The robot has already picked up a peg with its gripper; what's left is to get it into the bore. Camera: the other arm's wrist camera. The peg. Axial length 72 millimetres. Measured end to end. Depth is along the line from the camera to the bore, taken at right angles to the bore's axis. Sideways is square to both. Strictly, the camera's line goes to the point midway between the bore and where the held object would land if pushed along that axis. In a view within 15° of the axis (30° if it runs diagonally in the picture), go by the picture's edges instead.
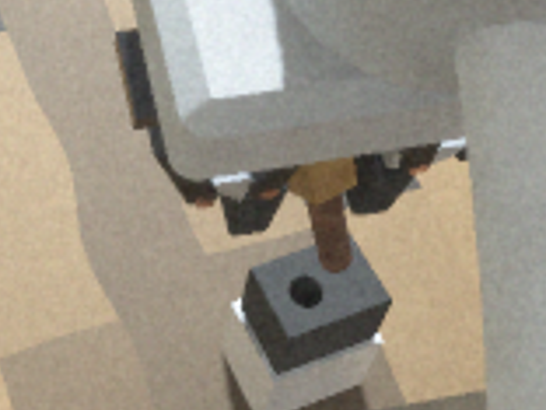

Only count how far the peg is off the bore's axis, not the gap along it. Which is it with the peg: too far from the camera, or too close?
Too far from the camera, 2.6 mm.

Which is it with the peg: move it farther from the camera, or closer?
Move it closer to the camera, 2.6 mm.

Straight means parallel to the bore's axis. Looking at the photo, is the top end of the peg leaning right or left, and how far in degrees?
Left, 14°

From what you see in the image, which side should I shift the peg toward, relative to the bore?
The left

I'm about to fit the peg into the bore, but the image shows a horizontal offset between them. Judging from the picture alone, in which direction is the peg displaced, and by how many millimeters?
Right, 4.5 mm.

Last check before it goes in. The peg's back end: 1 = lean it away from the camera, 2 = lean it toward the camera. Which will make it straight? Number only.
1

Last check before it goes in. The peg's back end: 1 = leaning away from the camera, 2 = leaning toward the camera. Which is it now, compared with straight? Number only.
2

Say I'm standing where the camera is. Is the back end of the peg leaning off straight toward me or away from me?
Toward
